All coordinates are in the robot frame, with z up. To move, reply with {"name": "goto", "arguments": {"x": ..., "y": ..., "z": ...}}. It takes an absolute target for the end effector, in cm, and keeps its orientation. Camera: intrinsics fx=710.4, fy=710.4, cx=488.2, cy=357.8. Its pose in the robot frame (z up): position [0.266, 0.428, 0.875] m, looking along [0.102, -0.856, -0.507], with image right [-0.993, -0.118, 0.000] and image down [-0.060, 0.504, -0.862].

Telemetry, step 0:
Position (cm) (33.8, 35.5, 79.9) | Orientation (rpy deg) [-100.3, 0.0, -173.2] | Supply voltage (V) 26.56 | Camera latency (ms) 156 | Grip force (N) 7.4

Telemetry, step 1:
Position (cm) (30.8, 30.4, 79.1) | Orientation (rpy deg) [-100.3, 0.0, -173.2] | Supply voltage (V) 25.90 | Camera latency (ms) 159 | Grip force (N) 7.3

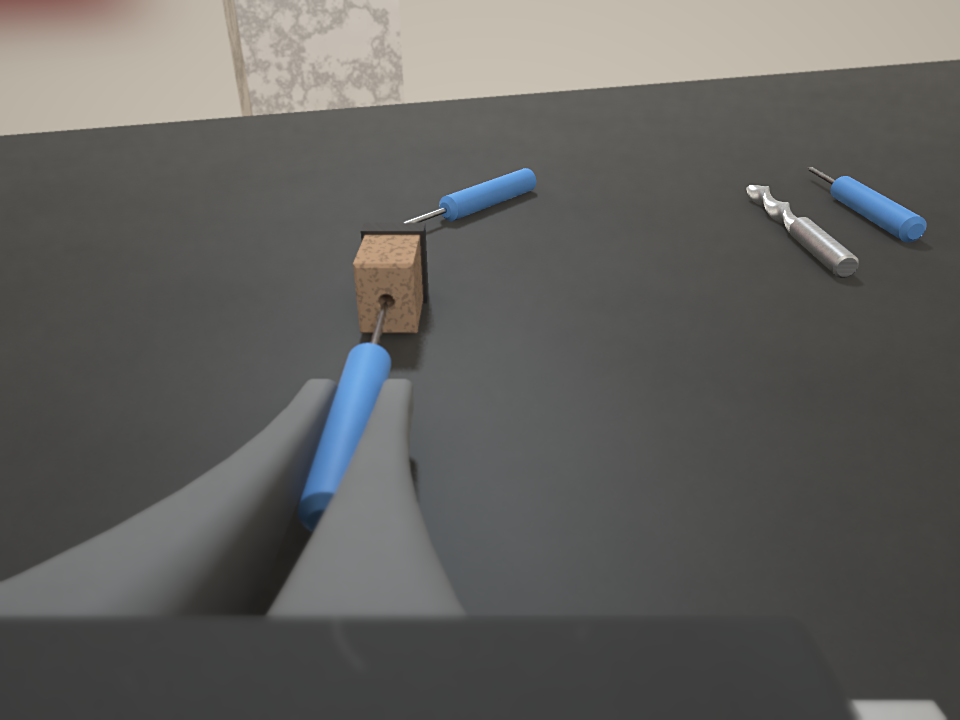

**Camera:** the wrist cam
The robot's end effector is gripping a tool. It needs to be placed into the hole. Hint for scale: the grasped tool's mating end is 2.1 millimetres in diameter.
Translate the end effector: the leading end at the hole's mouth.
{"name": "goto", "arguments": {"x": 30.8, "y": 30.4, "z": 79.1}}
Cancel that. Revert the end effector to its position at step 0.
{"name": "goto", "arguments": {"x": 33.8, "y": 35.5, "z": 79.9}}
